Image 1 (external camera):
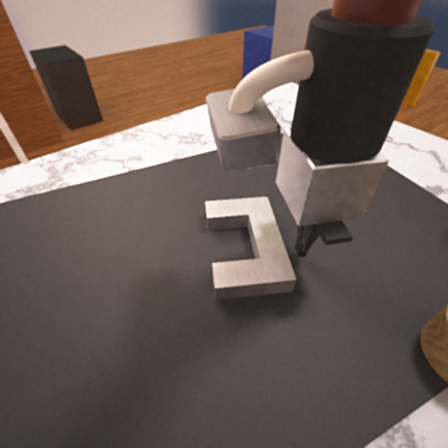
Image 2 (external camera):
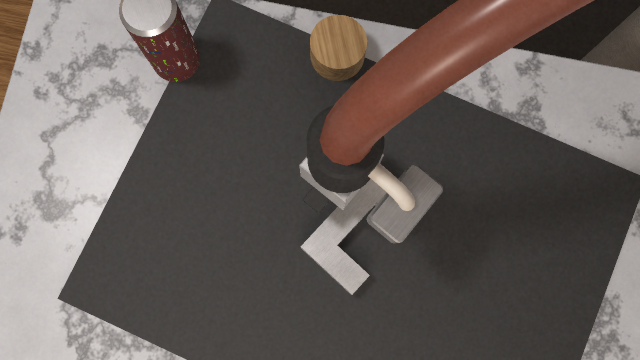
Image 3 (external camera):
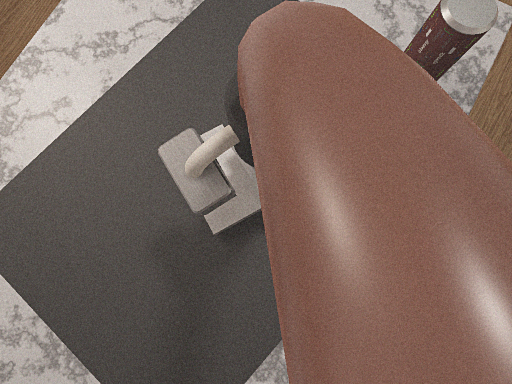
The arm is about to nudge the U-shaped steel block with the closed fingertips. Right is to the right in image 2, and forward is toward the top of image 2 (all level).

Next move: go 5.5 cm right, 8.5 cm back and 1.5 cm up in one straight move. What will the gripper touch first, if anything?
The U-shaped steel block
